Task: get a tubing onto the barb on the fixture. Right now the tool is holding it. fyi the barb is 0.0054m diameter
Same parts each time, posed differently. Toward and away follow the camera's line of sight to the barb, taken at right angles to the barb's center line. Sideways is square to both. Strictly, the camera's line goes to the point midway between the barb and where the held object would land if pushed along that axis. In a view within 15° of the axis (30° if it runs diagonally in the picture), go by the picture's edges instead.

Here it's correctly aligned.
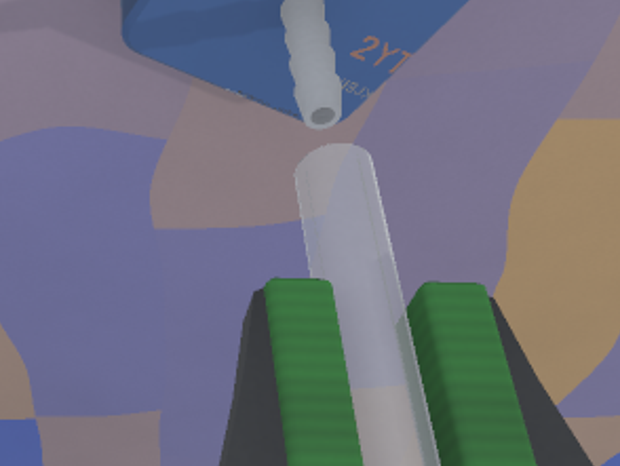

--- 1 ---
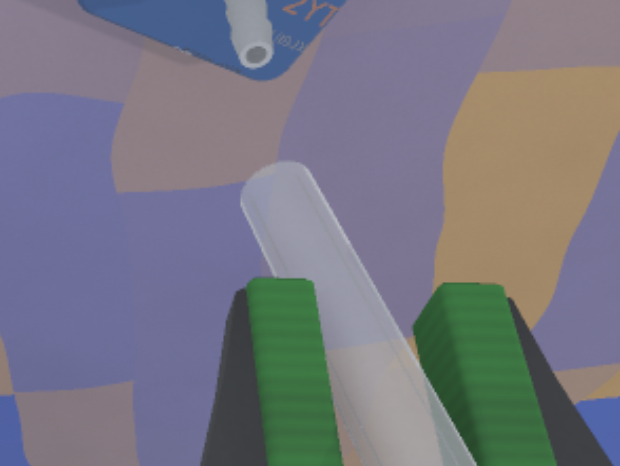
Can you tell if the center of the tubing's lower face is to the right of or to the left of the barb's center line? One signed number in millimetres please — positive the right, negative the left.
-1.2
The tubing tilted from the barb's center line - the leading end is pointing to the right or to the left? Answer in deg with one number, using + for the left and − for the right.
10.7
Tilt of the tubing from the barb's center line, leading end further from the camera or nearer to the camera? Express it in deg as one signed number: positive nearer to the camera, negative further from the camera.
-3.4
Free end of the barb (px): (256, 55)
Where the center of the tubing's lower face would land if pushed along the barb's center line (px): (245, 49)

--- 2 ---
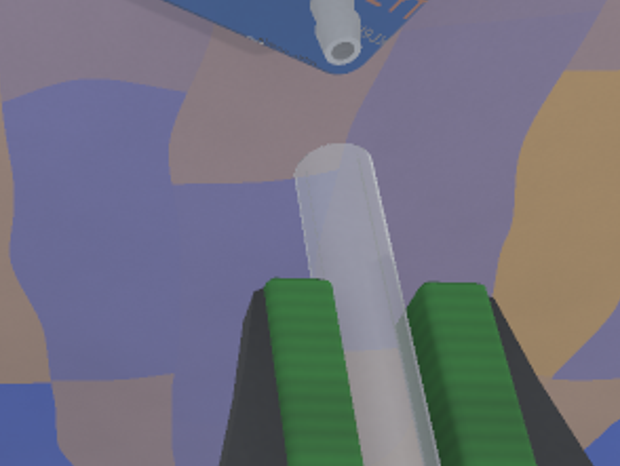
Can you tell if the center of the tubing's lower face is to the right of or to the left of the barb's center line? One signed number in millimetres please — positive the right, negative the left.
-3.6
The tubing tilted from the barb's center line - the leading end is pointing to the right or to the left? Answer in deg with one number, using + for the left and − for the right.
0.0
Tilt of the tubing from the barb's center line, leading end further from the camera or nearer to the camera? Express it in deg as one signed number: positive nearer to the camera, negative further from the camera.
0.0
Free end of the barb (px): (342, 51)
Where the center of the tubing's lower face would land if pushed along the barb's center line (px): (310, 54)

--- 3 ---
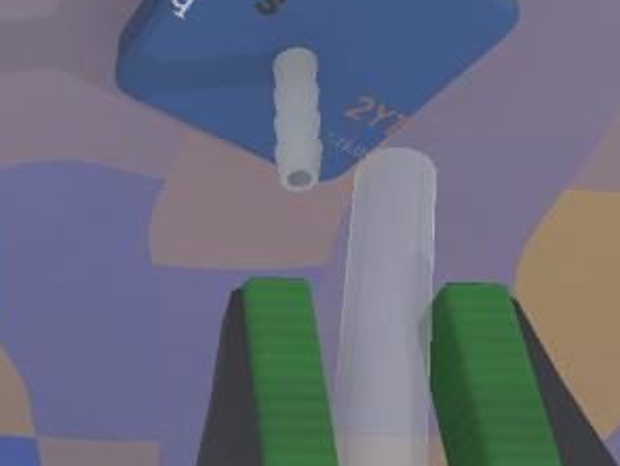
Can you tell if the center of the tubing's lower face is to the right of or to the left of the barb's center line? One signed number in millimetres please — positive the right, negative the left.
10.1
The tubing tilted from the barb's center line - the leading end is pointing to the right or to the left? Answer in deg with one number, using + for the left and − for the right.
-6.9
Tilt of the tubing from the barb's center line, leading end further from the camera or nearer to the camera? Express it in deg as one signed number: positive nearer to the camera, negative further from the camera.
-2.5
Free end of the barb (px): (299, 179)
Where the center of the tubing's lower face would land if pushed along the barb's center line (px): (394, 168)

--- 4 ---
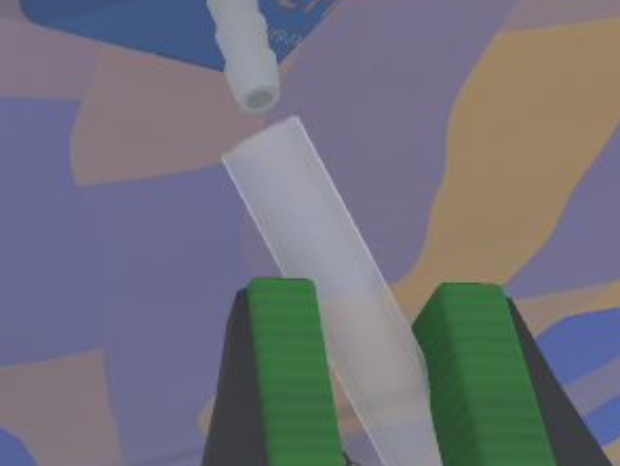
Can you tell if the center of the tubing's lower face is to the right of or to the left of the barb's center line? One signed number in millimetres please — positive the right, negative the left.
-1.1
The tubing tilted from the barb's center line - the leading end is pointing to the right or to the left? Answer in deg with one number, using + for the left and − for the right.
12.5
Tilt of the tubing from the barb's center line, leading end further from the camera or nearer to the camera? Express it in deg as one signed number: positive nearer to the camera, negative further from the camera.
28.8
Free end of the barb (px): (259, 99)
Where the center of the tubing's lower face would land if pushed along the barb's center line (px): (247, 98)

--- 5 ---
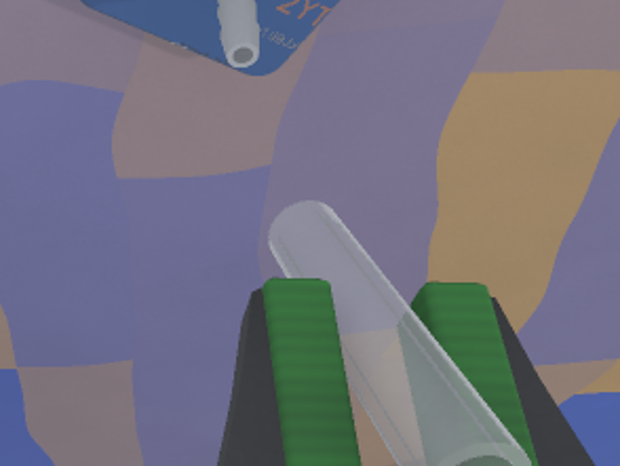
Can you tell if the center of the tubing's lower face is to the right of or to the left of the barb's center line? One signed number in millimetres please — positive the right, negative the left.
4.1
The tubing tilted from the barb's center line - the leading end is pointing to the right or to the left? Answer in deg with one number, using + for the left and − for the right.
11.7
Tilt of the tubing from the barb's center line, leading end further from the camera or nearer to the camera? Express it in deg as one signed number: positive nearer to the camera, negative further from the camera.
-24.0
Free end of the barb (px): (242, 55)
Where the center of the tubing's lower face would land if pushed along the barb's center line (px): (274, 58)

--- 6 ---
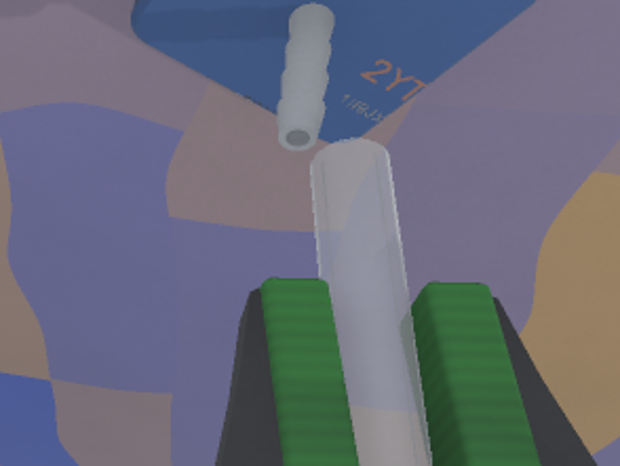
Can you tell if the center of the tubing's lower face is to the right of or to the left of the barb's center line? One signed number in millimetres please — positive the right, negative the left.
5.7
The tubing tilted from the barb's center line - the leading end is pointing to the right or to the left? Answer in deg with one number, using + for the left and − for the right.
8.4
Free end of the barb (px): (297, 138)
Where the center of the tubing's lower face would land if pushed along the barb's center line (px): (350, 140)

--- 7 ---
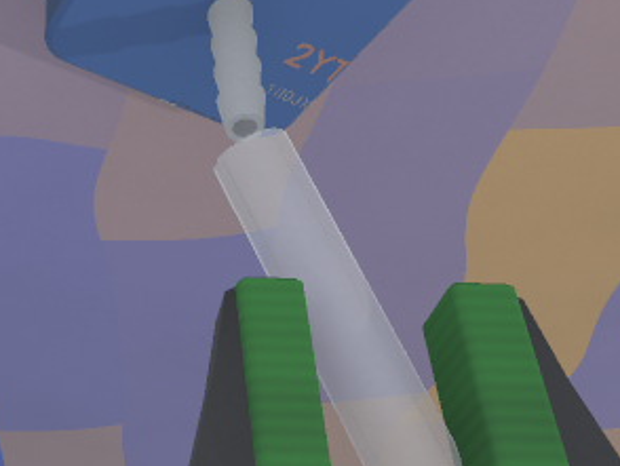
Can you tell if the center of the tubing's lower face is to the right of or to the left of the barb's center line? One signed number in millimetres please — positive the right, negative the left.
0.1
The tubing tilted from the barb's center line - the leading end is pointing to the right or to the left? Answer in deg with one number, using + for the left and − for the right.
18.3
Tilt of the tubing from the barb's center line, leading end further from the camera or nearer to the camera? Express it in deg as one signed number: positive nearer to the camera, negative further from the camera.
19.6
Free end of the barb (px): (244, 127)
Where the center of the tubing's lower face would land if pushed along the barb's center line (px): (245, 120)
